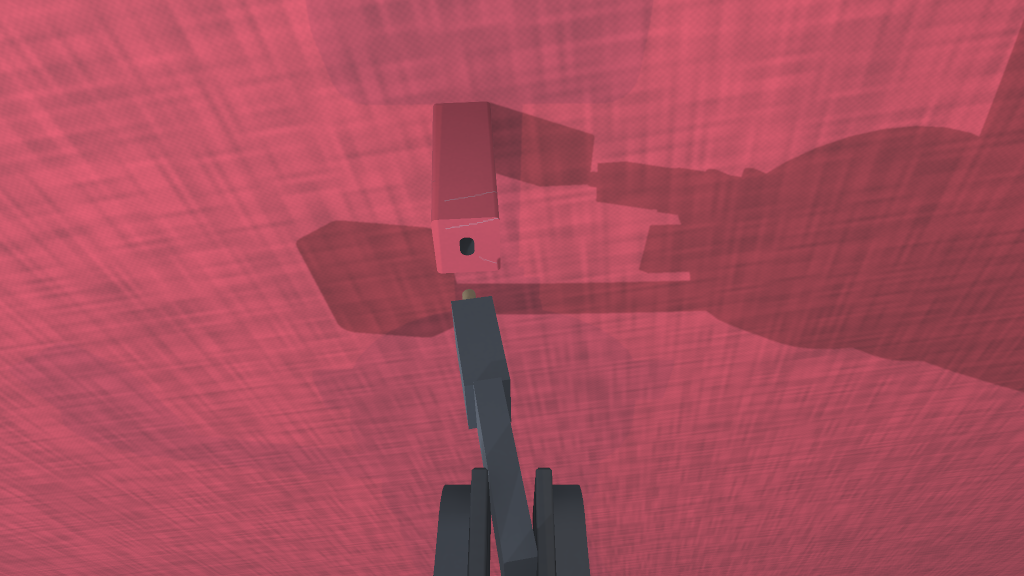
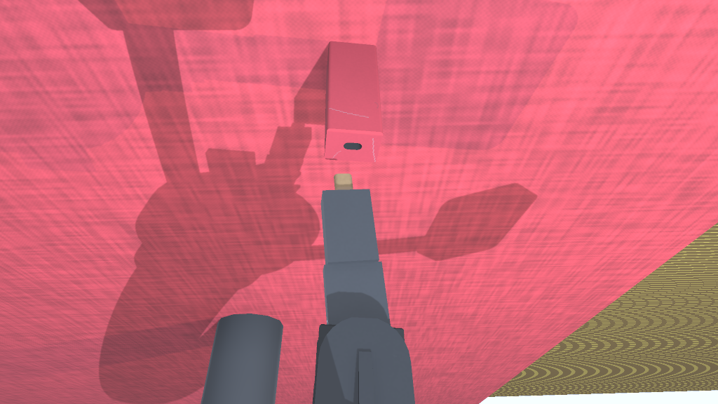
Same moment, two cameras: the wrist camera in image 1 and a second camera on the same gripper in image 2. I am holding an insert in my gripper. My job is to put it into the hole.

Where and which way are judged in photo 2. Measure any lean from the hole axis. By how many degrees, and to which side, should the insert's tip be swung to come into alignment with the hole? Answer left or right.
5 degrees, right
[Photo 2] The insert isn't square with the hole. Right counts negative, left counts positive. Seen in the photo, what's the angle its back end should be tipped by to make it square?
5°
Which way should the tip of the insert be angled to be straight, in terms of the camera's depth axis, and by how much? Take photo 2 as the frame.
Away from the camera, 7°
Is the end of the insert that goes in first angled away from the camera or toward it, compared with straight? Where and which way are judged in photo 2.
toward
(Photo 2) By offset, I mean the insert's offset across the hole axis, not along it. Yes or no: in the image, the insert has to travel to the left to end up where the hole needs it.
No
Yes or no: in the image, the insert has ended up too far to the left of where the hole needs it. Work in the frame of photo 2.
Yes
